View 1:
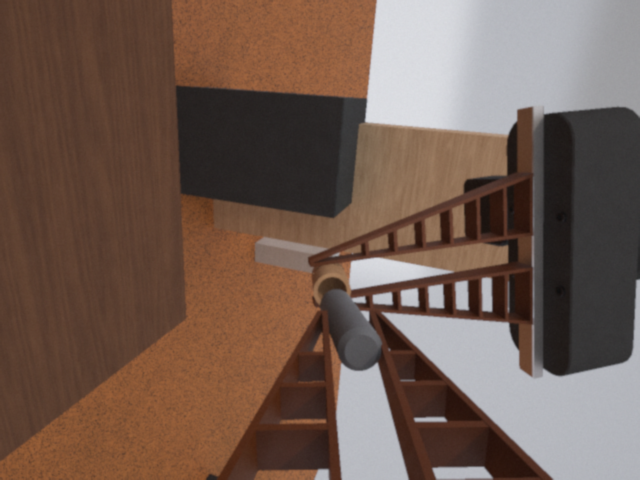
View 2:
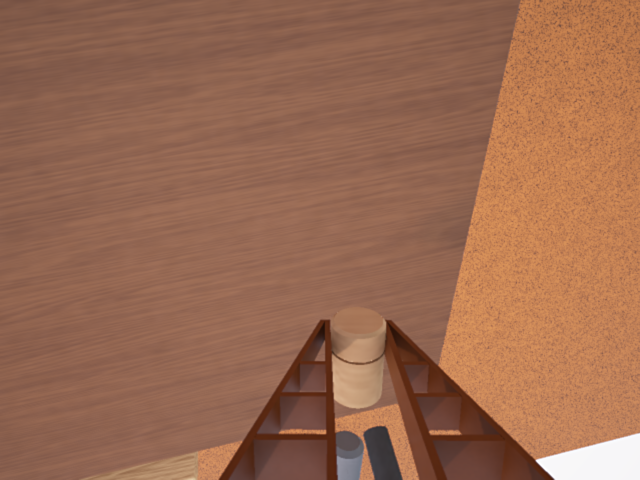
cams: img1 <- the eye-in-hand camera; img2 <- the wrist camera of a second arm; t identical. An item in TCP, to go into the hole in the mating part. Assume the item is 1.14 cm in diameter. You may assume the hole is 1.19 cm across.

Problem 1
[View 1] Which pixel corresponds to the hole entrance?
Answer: [332, 291]
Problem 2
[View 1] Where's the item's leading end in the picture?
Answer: [335, 304]
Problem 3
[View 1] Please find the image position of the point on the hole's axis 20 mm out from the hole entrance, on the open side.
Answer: [336, 308]
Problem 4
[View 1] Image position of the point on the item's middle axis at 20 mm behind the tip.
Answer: [344, 320]
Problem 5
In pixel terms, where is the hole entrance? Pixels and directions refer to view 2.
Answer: [355, 389]
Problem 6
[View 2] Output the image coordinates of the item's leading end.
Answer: [346, 440]
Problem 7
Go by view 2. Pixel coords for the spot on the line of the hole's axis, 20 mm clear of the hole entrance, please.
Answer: [353, 439]
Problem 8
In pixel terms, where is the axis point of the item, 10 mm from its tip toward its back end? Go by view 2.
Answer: [343, 465]
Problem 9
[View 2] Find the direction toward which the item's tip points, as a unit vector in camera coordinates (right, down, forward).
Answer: [0.09, -0.95, -0.31]
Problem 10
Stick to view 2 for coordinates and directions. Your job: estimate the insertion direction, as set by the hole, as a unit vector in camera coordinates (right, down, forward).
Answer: [0.00, -0.93, -0.37]
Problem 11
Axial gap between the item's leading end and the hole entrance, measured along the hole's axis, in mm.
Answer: 20.7 mm
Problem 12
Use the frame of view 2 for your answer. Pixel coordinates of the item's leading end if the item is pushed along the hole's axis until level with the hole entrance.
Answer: [348, 388]
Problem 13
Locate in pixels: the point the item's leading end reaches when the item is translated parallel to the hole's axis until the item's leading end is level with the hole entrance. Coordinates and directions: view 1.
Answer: [330, 286]
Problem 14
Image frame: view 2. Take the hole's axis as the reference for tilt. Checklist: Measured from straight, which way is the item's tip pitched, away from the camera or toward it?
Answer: The tip is pitched 4° away from the camera.
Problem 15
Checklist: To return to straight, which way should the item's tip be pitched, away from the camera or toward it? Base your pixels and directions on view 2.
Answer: The tip should be pitched 4° toward the camera.
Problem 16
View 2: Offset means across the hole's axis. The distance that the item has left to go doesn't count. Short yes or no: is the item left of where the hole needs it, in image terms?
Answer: Yes
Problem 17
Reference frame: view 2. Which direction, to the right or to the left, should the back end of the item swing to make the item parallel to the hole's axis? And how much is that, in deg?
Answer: 5° right
